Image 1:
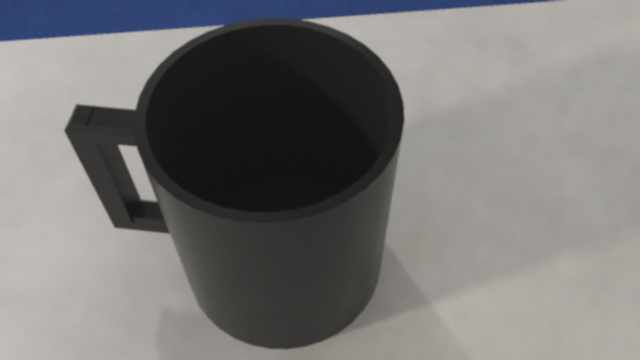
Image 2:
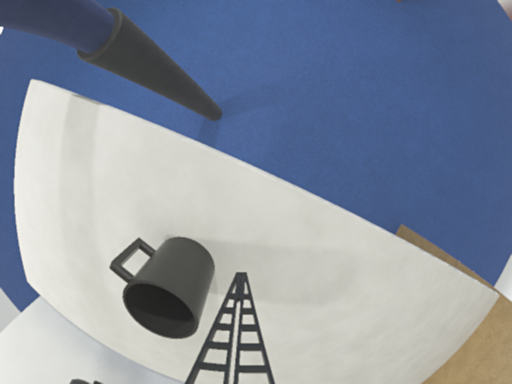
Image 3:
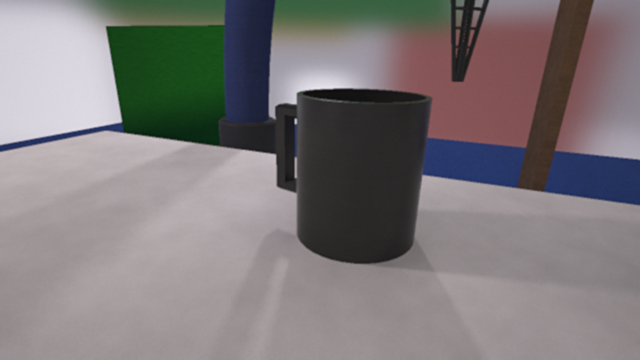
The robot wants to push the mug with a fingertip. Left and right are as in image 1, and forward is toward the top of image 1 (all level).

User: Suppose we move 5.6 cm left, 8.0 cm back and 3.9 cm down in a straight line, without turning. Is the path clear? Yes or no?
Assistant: No
